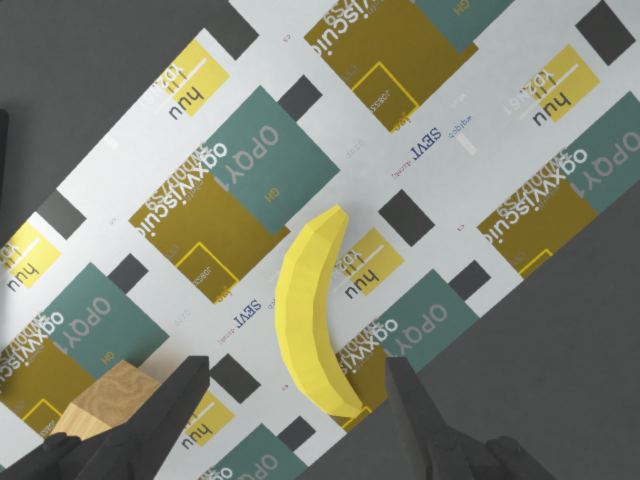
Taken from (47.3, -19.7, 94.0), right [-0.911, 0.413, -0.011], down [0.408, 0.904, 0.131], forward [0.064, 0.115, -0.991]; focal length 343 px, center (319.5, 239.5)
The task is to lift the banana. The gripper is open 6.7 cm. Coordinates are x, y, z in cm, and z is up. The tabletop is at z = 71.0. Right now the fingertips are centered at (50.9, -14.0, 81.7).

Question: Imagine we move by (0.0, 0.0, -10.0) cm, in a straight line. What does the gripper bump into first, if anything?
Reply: Nothing

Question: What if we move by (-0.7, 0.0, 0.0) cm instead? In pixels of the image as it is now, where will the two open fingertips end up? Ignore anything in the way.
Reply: (225, 364) and (401, 365)

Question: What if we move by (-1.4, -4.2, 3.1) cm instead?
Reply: (150, 279) and (394, 280)
